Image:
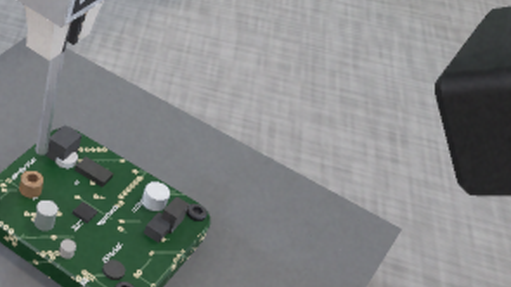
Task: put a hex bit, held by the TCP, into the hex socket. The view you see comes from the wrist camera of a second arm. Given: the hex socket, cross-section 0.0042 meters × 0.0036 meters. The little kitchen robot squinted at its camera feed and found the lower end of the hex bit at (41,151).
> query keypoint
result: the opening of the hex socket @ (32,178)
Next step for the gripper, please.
Turn the hex bit 3 degrees anticlockwise, as seen from its tail end. Move the hex bit 1 mm to the left and 1 mm nearer to the camera. Then push it straight in.
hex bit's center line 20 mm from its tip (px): (49,101)
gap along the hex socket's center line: 11 mm
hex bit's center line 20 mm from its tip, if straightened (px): (50,102)
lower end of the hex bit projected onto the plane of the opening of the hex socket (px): (36,175)
